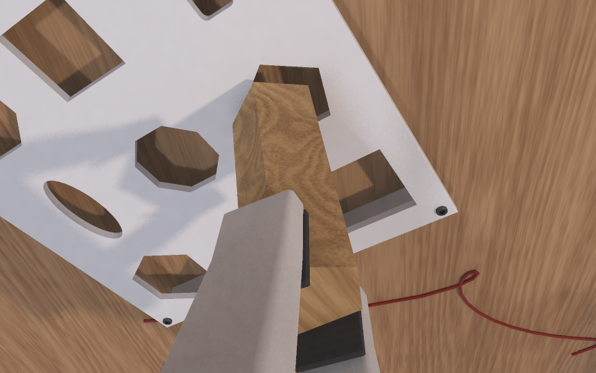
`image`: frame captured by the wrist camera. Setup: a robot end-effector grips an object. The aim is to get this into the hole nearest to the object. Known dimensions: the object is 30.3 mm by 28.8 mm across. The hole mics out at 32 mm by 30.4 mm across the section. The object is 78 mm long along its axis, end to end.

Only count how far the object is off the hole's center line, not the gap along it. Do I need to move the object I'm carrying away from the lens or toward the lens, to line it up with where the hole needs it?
I need to move it toward the lens.

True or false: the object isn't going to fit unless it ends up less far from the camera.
True

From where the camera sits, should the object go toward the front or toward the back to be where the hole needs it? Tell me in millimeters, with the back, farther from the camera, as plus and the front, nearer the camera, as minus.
-4.1 mm

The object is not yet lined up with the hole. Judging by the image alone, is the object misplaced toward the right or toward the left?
Toward the left

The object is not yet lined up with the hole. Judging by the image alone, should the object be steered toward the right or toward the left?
Toward the right

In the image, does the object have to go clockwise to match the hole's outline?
No.

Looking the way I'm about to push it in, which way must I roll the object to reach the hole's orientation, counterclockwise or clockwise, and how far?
Counterclockwise, 5.2°.

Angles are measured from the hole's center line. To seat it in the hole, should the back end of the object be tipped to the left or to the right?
left

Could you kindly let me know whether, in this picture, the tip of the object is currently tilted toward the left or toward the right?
The tip is tilted toward the left.
